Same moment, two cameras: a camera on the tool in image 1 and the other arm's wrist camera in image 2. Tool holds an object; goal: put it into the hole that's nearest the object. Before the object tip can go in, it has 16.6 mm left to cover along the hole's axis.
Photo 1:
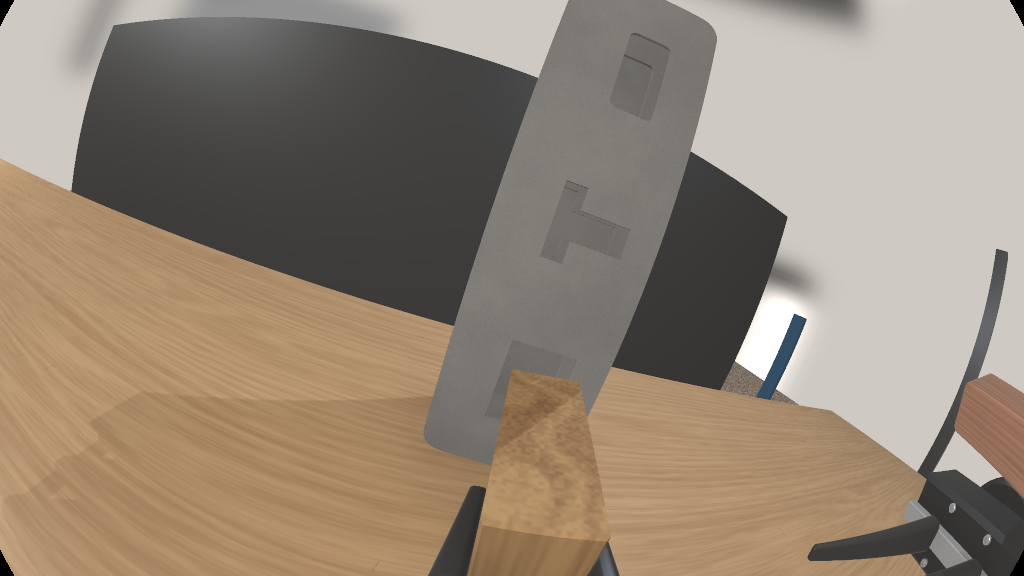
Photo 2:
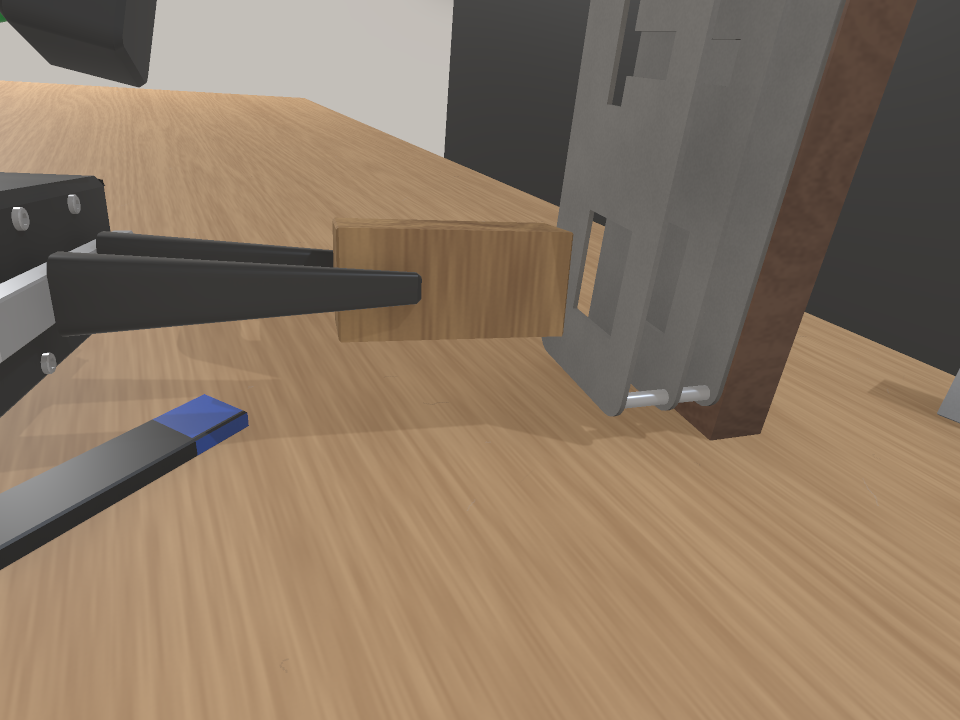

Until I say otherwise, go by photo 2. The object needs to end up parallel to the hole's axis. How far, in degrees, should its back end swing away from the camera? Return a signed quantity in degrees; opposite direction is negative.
-4
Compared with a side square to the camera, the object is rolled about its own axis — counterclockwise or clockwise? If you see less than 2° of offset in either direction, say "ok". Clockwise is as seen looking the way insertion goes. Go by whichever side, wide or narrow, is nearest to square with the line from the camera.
clockwise
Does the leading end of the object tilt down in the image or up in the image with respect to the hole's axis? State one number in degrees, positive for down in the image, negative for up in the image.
+1
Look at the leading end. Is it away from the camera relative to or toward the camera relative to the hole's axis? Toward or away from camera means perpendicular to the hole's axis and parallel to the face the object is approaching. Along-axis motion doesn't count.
toward
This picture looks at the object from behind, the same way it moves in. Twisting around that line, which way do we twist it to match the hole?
Clockwise.
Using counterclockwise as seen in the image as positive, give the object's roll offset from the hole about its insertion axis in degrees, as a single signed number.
8
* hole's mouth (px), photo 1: (530,389)
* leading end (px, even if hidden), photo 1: (535,414)
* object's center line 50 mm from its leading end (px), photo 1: (530,522)
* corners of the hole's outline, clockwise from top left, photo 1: (512,339), (579,360), (546,433), (484,416)
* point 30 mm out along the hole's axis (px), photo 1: (533,434)
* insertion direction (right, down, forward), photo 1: [0.01, -0.20, 0.98]
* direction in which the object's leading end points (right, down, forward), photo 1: [0.08, -0.18, 0.98]
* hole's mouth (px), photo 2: (599,273)
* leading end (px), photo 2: (554,278)
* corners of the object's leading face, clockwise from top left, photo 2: (546,225), (573,234), (563,333), (538,315)
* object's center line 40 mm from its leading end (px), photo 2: (427,278)
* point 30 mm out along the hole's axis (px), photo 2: (513,275)
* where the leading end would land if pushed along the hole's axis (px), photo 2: (601,276)
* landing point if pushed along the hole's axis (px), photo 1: (533,392)
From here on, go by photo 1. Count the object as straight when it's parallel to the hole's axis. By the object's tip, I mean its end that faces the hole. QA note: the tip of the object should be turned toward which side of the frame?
Left
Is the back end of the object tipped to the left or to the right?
left
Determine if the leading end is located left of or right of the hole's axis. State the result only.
right
